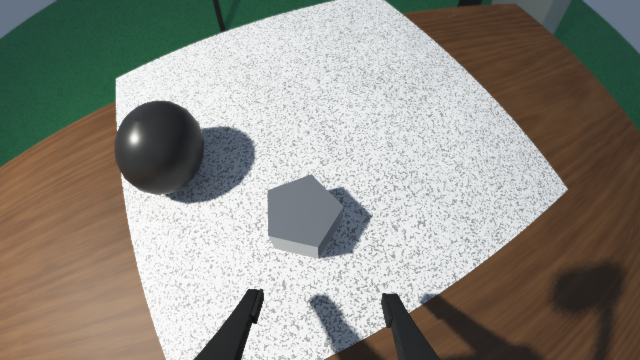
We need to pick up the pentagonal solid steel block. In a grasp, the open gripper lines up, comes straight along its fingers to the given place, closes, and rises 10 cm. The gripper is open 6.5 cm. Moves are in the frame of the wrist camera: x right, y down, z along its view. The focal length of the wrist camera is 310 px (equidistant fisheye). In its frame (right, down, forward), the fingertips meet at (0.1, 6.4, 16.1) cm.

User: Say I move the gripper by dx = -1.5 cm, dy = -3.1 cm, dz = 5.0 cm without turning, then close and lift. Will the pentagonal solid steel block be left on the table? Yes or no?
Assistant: No
